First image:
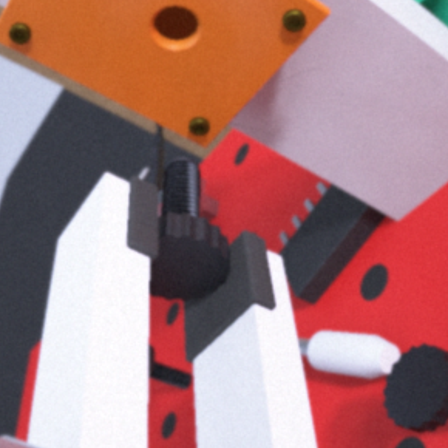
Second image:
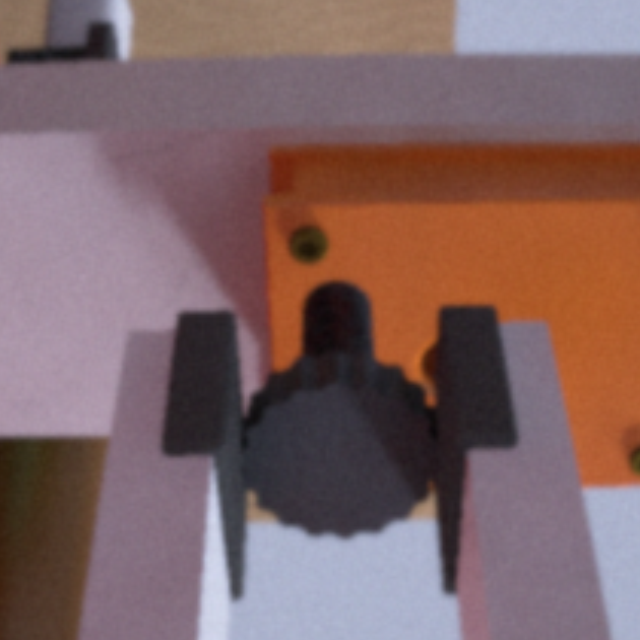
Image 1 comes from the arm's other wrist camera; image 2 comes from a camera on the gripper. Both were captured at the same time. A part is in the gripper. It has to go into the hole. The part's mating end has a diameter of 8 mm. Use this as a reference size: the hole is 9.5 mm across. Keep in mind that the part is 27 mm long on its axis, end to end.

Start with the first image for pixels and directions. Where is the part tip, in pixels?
(182, 170)
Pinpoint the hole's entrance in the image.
(175, 27)
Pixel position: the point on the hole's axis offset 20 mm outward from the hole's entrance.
(170, 84)
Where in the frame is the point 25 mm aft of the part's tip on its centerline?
(178, 260)
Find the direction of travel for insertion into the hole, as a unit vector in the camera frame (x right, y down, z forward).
[0.05, -0.71, 0.70]
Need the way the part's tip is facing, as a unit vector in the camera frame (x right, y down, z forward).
[0.04, -0.68, 0.73]
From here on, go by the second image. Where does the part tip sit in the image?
(336, 308)
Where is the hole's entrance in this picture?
(455, 368)
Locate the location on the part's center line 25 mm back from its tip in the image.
(339, 450)
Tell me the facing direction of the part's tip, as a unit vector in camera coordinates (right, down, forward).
[-0.01, -0.53, 0.85]
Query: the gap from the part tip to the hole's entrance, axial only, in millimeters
16.9 mm
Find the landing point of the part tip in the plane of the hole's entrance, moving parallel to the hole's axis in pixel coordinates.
(337, 237)
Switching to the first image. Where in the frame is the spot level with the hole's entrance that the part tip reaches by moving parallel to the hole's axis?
(185, 120)
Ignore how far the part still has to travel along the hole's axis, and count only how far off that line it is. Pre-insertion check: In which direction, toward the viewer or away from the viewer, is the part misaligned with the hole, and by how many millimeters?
Away from the viewer, 24.6 mm
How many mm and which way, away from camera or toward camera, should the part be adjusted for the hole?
24.6 mm toward the camera.
